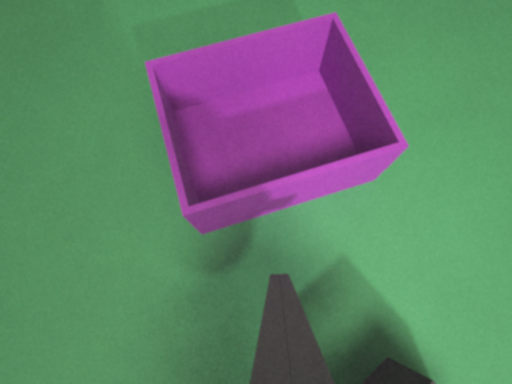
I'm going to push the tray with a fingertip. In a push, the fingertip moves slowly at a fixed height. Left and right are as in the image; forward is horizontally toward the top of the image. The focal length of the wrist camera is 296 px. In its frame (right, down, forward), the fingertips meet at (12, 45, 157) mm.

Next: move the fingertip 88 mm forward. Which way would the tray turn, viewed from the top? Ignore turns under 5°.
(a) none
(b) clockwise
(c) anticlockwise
a

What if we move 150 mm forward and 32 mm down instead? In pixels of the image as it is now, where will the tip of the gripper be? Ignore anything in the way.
(272, 82)

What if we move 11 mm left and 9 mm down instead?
(257, 277)

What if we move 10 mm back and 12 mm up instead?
(281, 296)

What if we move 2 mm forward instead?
(279, 271)

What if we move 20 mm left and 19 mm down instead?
(243, 277)

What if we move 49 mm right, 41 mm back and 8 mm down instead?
(376, 361)
